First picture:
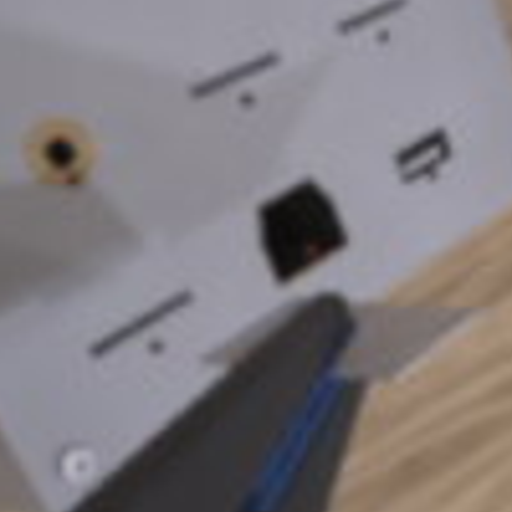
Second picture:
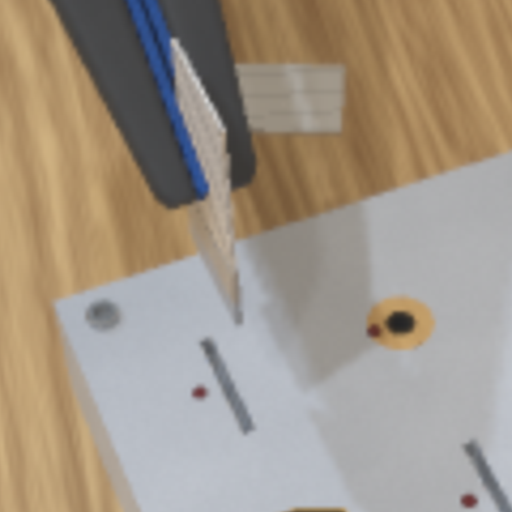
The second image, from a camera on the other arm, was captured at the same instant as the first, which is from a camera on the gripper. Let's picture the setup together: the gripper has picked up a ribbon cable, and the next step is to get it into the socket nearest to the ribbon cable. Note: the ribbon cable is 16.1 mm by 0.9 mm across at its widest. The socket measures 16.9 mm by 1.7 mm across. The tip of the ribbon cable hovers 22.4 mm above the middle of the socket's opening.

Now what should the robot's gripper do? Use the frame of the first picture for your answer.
It's lined up and straight, so slide it straight in.
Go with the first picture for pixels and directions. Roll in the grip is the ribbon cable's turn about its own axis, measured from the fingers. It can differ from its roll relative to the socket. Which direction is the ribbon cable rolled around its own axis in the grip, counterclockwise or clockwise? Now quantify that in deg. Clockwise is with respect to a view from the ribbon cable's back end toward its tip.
0°
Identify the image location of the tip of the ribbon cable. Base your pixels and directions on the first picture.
(248, 330)
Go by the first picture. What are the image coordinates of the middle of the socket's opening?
(143, 322)
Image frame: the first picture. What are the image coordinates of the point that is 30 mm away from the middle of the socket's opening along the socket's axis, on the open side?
(285, 334)
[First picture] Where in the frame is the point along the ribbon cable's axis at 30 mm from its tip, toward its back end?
(412, 342)
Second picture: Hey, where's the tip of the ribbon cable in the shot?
(216, 279)
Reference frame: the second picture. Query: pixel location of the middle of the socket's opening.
(227, 383)
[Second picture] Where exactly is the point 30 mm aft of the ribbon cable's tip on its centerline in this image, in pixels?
(200, 111)
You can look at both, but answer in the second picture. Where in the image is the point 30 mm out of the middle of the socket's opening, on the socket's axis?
(211, 238)
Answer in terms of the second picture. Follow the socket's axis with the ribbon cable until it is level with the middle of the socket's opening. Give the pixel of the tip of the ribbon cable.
(228, 385)
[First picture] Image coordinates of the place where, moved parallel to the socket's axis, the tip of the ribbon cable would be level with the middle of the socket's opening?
(145, 321)
